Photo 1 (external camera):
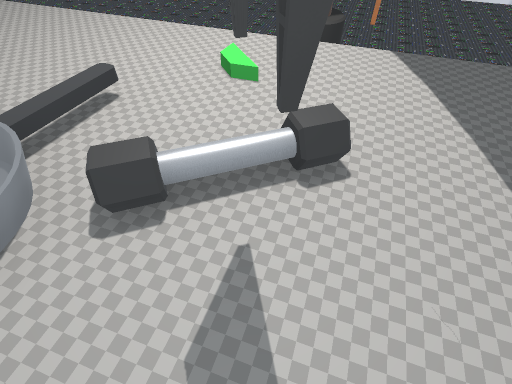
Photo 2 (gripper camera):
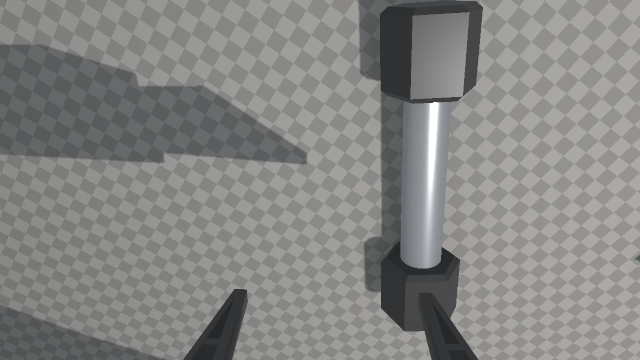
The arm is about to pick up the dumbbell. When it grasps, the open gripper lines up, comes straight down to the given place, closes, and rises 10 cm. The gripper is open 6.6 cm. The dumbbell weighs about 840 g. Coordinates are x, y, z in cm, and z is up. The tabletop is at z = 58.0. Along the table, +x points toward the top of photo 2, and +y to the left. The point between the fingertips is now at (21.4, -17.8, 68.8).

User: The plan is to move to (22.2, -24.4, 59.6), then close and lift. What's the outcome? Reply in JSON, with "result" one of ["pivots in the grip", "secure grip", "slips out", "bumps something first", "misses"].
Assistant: {"result": "secure grip"}

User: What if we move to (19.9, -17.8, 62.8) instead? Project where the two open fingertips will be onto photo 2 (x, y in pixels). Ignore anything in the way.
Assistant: (270, 241) and (395, 243)

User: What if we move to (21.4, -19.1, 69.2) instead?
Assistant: (277, 303) and (453, 307)

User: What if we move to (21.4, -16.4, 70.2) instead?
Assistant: (201, 319) and (385, 323)

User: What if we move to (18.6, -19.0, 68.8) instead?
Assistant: (280, 348) and (440, 352)
